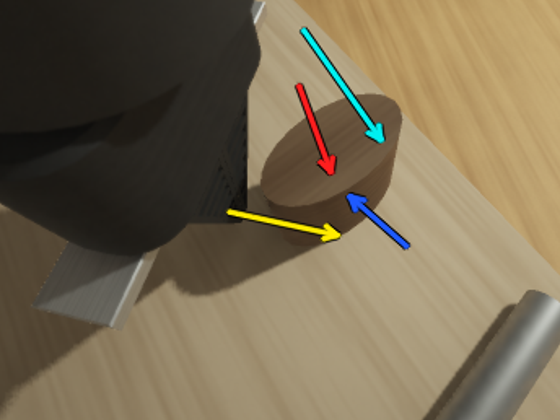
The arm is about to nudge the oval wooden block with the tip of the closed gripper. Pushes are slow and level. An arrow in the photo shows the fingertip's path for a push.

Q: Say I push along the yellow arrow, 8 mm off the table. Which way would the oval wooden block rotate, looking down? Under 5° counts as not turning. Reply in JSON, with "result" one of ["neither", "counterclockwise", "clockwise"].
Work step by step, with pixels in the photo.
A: The push goes from [229, 211] to [337, 235].
In the photo, it goes mostly right.
The center of mass is at [336, 173]. Projected to the push's height, it's at [336, 188].
The push's line passes below the center of mass.
Pushing right, below the center of mass, turns it counterclockwise.
Answer: {"result": "counterclockwise"}
